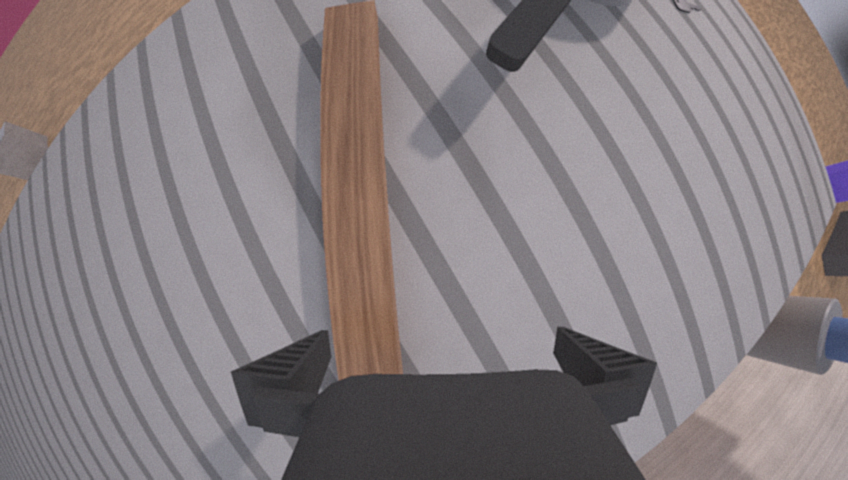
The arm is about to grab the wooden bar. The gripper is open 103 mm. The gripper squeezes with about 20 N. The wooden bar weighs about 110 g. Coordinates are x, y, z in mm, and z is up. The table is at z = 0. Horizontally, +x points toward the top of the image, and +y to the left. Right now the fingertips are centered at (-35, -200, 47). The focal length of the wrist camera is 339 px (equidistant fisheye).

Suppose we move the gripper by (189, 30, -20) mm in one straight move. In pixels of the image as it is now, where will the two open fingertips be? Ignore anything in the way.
(309, 18) and (473, 11)

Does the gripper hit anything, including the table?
Yes
